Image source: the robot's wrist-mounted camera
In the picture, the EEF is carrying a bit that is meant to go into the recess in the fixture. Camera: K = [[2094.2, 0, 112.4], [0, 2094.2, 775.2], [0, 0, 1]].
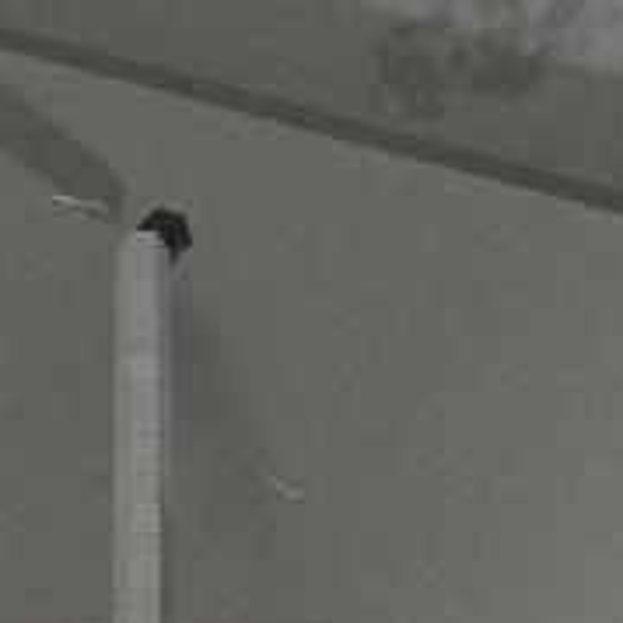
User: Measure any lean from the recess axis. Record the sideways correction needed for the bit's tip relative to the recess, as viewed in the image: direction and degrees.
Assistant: Right, 2.1°
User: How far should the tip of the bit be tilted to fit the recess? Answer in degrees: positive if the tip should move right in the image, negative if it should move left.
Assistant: +2.1°
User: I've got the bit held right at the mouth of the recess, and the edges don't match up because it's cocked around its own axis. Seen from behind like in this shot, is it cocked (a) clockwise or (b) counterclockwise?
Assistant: b
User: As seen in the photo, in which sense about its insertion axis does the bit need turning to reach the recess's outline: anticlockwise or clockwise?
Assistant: clockwise
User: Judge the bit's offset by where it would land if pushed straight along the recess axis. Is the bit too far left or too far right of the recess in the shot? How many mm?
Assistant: Left, 1 mm
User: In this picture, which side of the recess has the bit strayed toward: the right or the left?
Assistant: It has strayed toward the left.
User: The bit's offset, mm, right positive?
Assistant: -1 mm
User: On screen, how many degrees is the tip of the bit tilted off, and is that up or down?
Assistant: 19.9°, up
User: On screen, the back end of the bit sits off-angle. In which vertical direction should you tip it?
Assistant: Up
